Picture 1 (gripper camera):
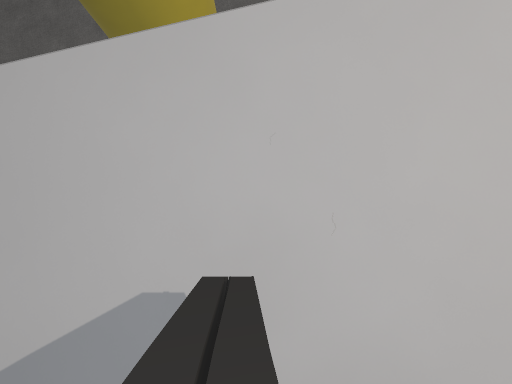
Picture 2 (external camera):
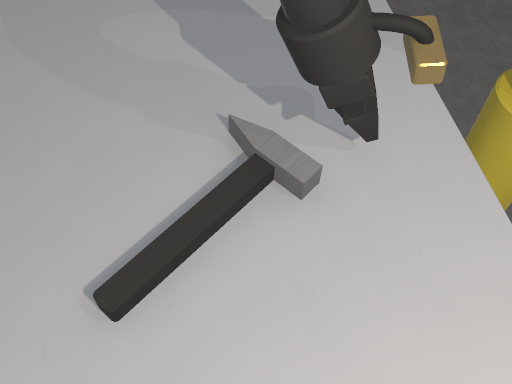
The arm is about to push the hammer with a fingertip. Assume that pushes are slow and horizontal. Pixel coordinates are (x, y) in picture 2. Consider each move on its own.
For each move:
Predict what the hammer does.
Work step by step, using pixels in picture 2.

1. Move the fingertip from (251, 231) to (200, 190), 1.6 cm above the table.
Center of mass: (268, 165)
Looking along the push, its line passes 6.9 cm left of the center of mass.
Pushing on the left turns it clockwise.
Answer: It slides, and turns clockwise by about 30° (seen from above).

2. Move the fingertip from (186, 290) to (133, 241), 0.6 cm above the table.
Center of mass: (268, 165)
Looking along the push, its line passes 14.6 cm left of the center of mass.
Pushing on the left turns it clockwise.
Answer: It slides, and turns clockwise by about 20° (seen from above).

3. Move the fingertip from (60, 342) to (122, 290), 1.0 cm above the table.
Center of mass: (268, 165)
The line of the push goes through the center of mass.
That leaves almost no lever to turn it.
Answer: It slides along with almost no turn.

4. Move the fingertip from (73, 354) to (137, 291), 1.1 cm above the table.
Center of mass: (268, 165)
Looking along the push, its line passes 0.3 cm left of the center of mass.
That leaves almost no lever to turn it.
Answer: It slides along with almost no turn.

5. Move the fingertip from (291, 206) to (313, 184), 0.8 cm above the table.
Center of mass: (268, 165)
Looking along the push, its line passes 4.5 cm right of the center of mass.
Pushing on the right turns it counterclockwise.
Answer: It slides, and turns counterclockwise by about 20° (seen from above).

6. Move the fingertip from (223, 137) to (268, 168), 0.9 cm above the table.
Center of mass: (268, 165)
The line of the push goes through the center of mass.
That leaves almost no lever to turn it.
Answer: It slides along with almost no turn.

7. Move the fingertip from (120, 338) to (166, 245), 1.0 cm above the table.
Center of mass: (268, 165)
Looking along the push, its line passes 5.9 cm left of the center of mass.
Pushing on the left turns it clockwise.
Answer: It slides, and turns clockwise by about 15° (seen from above).
